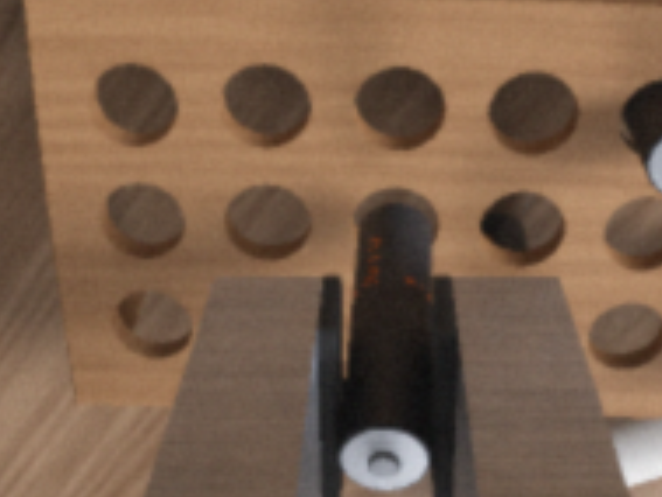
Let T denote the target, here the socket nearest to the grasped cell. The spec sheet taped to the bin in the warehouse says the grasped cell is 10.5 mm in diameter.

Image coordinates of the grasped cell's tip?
(395, 232)
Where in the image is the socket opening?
(395, 226)
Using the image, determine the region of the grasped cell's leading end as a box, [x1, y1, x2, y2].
[359, 202, 431, 262]
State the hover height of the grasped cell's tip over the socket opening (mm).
8
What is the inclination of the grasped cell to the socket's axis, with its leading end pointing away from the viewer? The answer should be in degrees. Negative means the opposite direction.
-5
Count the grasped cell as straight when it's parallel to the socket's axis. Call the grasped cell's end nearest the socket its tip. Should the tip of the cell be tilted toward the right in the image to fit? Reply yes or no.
no
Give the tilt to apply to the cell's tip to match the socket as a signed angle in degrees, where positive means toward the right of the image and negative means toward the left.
-2°
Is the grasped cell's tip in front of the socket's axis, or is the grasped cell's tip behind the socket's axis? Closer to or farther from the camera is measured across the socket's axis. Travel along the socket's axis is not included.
In front
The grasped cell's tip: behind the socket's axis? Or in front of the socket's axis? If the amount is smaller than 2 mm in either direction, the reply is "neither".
In front
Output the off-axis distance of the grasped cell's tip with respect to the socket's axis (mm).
3
